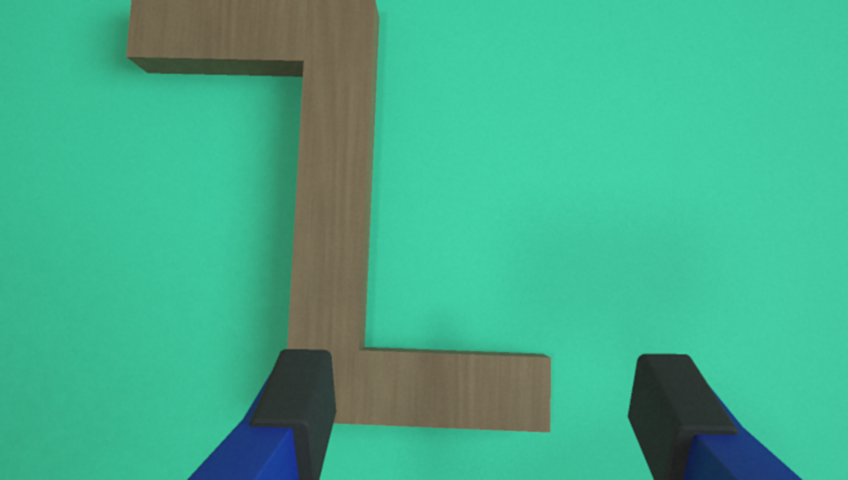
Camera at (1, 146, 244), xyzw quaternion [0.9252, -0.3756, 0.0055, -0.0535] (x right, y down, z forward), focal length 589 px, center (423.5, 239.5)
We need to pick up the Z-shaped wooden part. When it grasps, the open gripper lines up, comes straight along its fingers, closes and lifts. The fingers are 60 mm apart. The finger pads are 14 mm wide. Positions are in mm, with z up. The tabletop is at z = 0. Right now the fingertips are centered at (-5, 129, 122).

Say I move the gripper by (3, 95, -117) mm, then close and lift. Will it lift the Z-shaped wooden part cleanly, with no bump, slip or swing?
Yes

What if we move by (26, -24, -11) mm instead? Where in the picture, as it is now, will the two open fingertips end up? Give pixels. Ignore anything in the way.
(501, 372) and (777, 376)

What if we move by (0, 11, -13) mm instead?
(311, 339) and (577, 342)

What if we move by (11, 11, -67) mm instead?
(373, 305) and (562, 307)

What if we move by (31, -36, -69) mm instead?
(521, 367) and (713, 369)

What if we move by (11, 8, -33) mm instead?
(367, 312) and (598, 314)

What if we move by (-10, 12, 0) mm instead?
(259, 373) and (553, 377)
